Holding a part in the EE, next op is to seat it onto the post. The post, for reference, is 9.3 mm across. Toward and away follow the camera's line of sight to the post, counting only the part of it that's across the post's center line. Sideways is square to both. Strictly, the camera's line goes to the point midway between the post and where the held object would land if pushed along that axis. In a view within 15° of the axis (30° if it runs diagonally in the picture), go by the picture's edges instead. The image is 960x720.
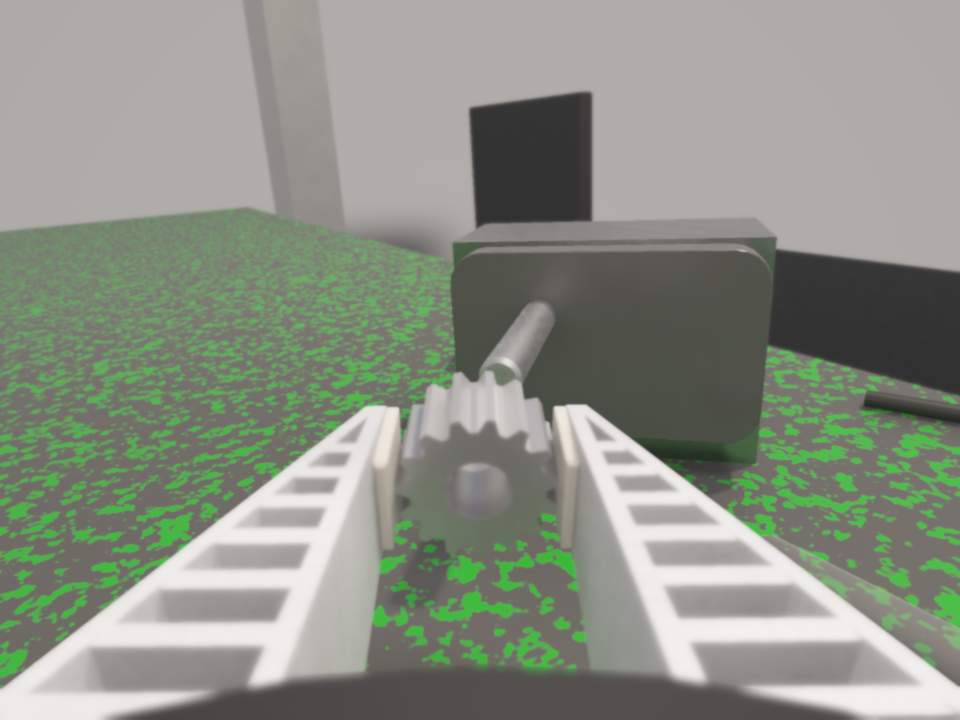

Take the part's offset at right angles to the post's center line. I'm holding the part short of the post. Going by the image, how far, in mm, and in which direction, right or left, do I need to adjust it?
1.9 mm, left
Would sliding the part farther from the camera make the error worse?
No
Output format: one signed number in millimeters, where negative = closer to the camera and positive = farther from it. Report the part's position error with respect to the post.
-3.2
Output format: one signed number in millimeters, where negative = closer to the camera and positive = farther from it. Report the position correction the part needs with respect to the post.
3.2
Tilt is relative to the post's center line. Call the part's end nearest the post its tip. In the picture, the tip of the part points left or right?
left
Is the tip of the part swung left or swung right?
It's swung left.
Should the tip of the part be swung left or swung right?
It should be swung right.
